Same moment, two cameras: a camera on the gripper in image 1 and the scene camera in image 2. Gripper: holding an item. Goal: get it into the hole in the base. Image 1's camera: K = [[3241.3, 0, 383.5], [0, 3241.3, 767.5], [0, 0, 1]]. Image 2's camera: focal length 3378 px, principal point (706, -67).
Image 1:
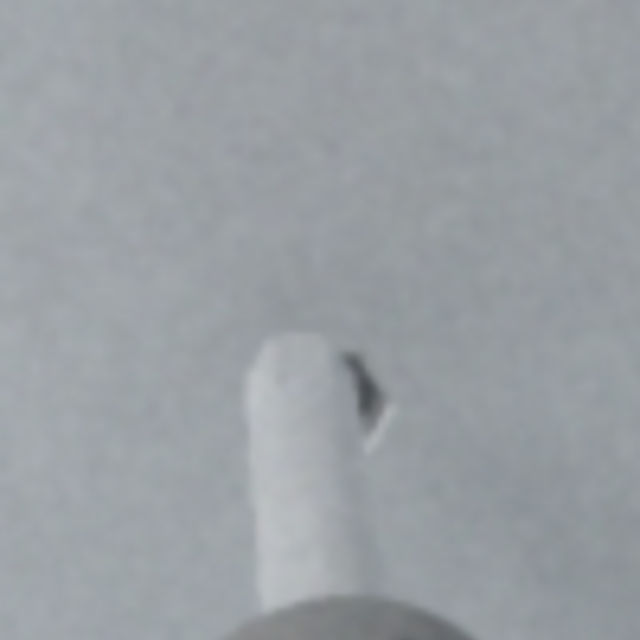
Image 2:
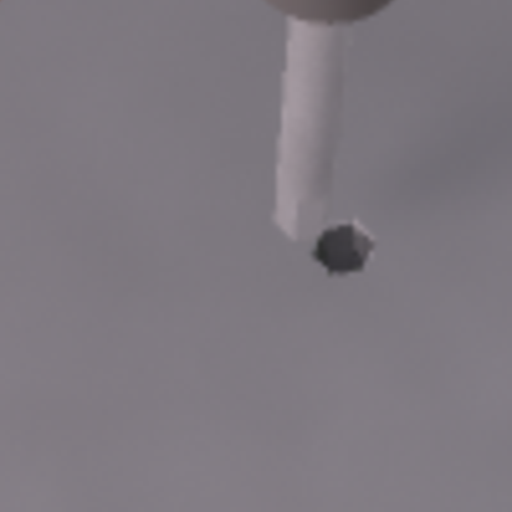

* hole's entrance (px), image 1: (331, 407)
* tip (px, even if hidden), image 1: (299, 376)
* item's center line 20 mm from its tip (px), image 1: (312, 490)
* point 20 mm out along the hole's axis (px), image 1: (332, 480)
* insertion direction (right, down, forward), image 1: [-0.02, -0.33, 0.94]
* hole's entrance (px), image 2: (342, 246)
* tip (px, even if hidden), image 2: (302, 220)
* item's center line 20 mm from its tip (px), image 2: (310, 133)
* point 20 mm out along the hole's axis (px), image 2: (329, 163)
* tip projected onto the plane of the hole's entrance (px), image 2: (307, 253)
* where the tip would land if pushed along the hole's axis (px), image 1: (299, 350)

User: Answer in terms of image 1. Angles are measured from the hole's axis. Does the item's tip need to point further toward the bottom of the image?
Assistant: Yes

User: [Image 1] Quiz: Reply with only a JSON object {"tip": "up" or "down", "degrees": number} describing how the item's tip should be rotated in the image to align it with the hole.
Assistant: {"tip": "down", "degrees": 7.4}

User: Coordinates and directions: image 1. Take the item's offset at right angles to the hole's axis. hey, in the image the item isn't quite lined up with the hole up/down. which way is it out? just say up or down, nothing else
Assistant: up

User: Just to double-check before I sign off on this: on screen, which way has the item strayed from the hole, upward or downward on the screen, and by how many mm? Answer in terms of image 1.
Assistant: Upward, 3.9 mm

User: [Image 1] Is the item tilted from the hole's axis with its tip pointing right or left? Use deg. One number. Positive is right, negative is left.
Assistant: -2.5

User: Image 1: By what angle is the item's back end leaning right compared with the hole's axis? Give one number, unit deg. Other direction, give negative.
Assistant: 2.5

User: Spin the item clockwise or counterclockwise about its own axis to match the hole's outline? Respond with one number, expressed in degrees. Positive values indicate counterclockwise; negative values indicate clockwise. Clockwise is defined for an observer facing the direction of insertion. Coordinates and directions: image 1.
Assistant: -1.3
